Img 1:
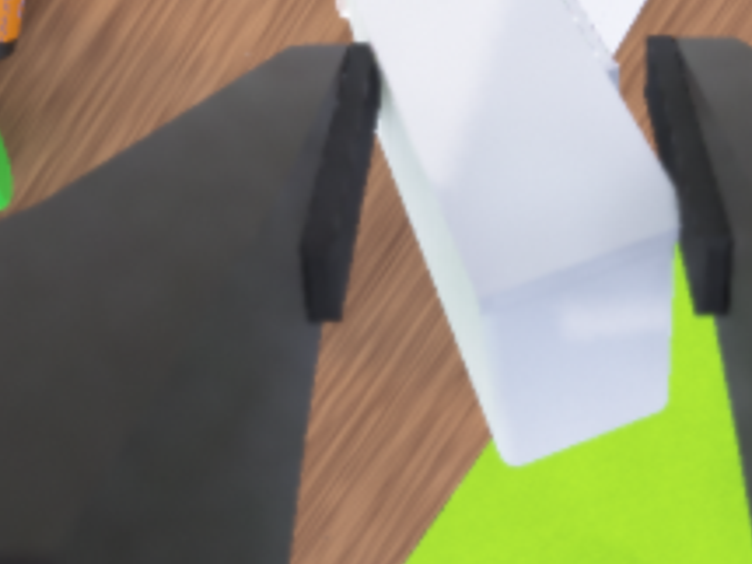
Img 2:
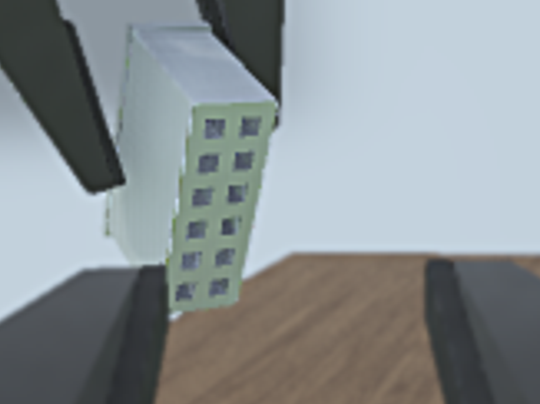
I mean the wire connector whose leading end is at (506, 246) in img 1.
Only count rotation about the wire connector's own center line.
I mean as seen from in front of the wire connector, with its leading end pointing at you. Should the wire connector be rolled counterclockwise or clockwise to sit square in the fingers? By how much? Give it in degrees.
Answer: counterclockwise, 20°

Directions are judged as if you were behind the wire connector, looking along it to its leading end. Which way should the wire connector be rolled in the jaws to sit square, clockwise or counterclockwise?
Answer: clockwise

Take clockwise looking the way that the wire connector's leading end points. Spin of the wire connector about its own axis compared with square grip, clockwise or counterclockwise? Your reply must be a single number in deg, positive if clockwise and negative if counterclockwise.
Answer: -20

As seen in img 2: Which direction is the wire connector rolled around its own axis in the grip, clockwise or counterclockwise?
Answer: clockwise
